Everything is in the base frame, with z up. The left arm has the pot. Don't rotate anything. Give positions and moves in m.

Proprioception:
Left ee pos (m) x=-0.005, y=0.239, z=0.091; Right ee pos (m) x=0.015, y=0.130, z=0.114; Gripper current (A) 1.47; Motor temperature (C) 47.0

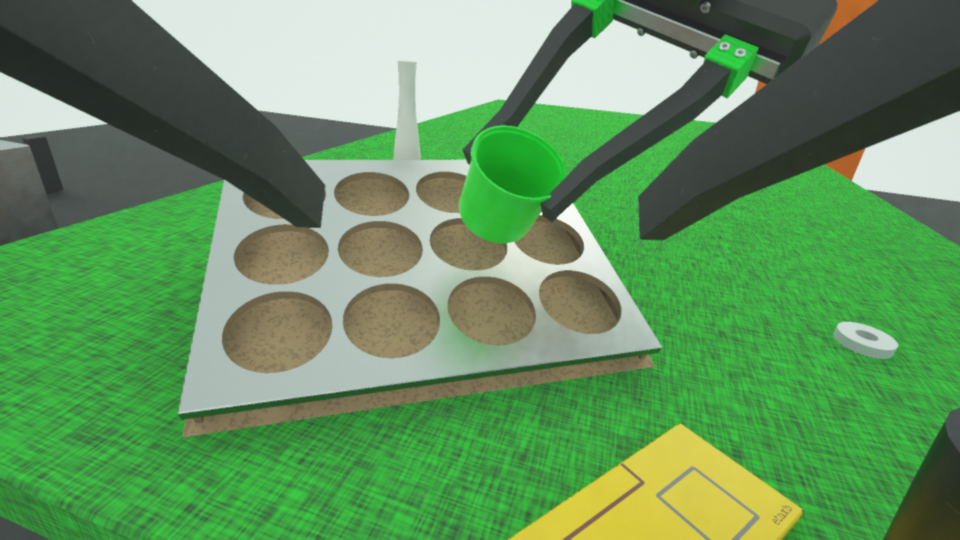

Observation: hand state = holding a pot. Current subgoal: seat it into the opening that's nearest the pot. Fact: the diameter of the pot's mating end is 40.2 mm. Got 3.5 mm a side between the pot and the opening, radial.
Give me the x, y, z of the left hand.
x=-0.005, y=0.239, z=0.091
